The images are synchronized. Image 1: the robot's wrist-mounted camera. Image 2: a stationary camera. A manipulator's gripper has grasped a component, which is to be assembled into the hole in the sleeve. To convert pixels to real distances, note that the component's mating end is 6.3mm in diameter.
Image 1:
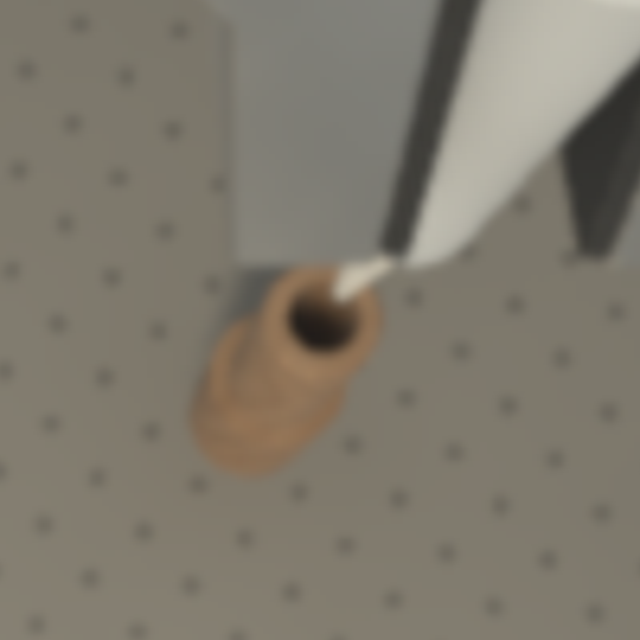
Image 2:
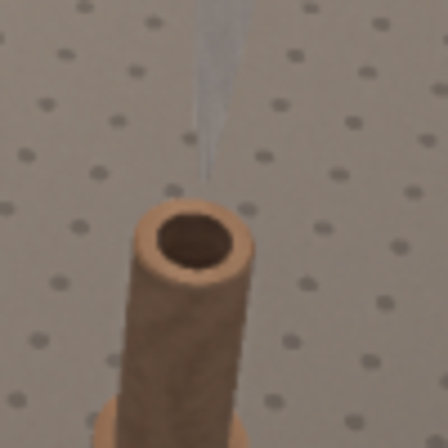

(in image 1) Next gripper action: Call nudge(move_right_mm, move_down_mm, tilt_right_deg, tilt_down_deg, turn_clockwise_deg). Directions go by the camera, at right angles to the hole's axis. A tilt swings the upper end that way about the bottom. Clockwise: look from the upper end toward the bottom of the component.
nudge(0.0, 0.3, 0, 0, 0)
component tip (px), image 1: (341, 292)
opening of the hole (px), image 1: (324, 318)
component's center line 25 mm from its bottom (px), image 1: (402, 211)
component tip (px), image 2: (203, 177)
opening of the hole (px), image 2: (194, 240)
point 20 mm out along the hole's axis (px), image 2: (212, 87)
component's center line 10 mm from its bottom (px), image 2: (212, 99)
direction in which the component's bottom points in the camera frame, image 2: [-0.01, 0.78, 0.63]
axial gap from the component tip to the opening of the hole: 0.9 cm
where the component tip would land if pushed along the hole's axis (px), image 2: (195, 242)
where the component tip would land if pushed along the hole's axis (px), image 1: (324, 315)
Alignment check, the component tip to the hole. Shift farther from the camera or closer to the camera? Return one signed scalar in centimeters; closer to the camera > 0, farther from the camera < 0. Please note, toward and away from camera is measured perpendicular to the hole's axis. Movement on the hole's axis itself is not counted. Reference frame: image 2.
0.0
